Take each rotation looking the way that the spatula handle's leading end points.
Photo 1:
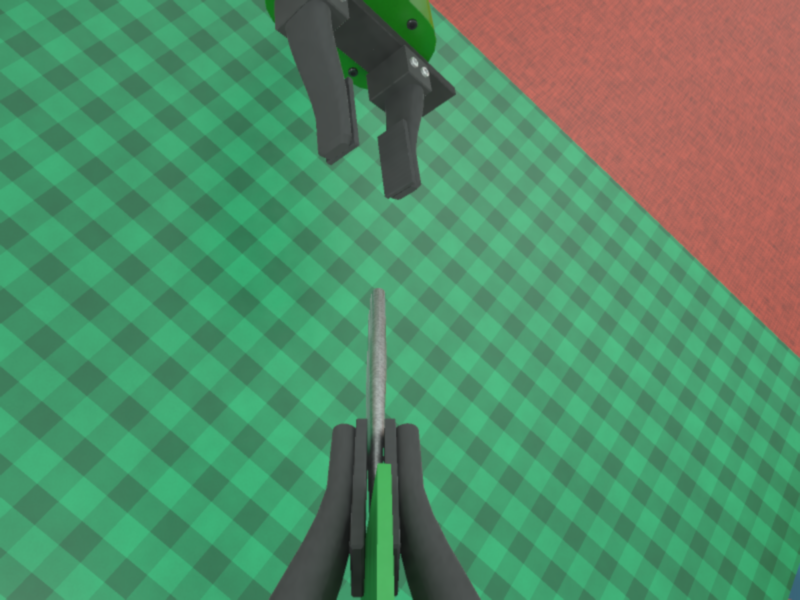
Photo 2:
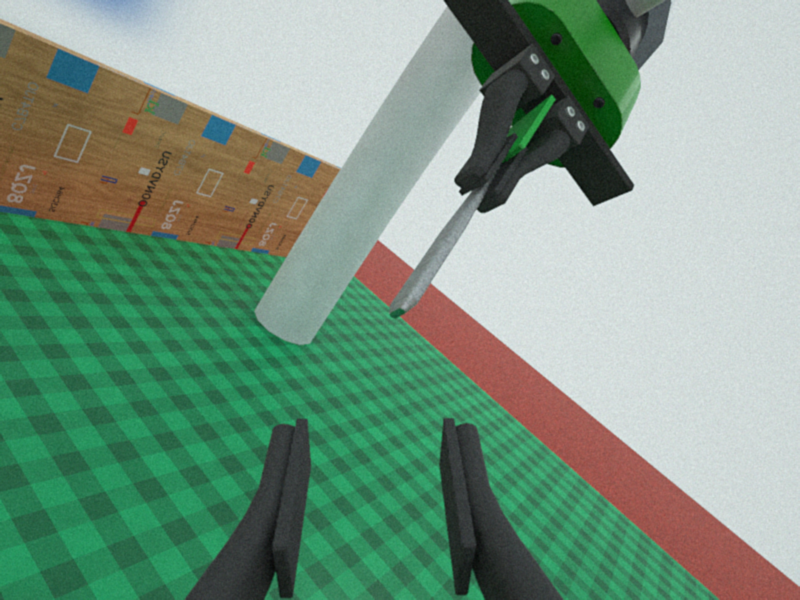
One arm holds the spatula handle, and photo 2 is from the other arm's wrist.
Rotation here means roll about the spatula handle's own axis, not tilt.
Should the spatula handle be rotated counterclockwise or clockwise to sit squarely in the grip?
counterclockwise
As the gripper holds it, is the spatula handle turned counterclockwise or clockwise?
clockwise
